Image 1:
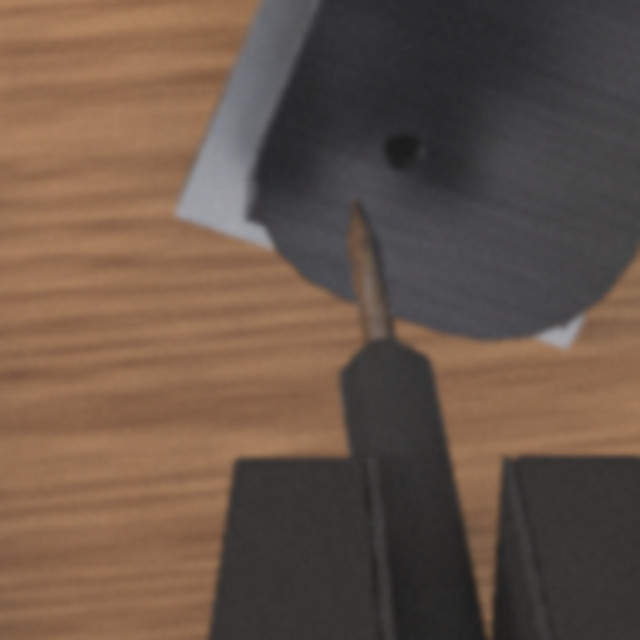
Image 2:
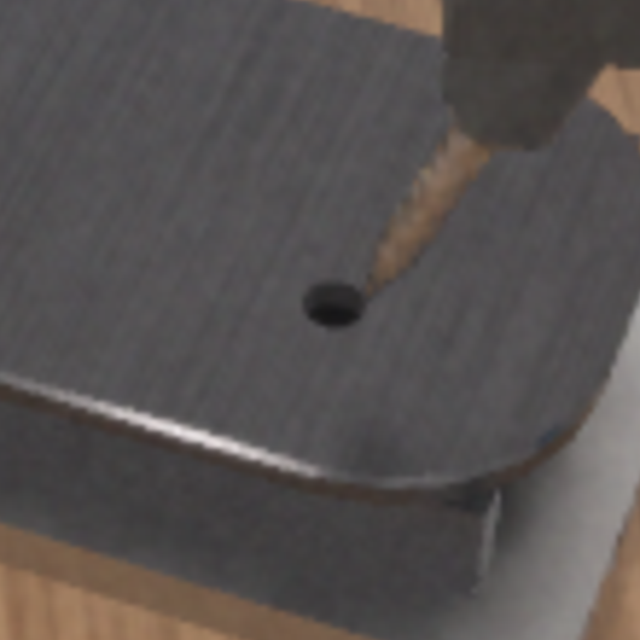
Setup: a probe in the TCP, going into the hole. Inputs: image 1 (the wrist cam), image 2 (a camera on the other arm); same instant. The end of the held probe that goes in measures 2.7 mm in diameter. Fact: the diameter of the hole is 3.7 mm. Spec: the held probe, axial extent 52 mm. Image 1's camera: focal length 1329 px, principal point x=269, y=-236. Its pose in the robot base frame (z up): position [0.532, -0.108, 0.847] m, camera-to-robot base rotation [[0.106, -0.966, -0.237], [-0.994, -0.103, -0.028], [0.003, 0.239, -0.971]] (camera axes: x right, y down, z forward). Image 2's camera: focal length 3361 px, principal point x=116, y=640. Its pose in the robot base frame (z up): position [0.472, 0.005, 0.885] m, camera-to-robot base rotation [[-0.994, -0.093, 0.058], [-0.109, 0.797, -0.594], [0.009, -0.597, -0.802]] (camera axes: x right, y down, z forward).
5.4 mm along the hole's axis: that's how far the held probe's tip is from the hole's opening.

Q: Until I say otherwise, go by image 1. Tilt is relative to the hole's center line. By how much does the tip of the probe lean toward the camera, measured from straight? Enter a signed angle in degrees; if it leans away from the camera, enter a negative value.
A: 24°

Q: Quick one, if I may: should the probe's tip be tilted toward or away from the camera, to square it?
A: Away

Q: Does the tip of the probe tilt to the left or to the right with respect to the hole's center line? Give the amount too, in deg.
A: 2° left

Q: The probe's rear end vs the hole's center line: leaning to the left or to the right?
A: Right

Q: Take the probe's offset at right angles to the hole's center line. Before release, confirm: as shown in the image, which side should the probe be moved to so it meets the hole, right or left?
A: Right

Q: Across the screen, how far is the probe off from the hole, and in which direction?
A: 4.7 mm to the left
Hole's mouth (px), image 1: x=403, y=152
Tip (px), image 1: x=355, y=198
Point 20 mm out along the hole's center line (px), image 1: x=430, y=295
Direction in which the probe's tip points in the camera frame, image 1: [-0.10, -0.61, 0.79]
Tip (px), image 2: x=364, y=299
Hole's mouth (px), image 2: x=334, y=304
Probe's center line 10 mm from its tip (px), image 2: x=451, y=170
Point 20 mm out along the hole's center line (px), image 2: x=357, y=46
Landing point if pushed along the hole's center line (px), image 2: x=357, y=364
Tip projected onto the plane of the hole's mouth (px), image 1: x=351, y=164

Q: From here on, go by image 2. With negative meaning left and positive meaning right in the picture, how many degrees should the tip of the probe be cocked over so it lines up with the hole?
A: 23°

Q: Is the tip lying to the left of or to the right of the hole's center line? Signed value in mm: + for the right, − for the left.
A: 1.7

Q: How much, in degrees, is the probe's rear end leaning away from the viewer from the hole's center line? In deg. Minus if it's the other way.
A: 9

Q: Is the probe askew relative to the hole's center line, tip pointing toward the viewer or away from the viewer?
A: Toward
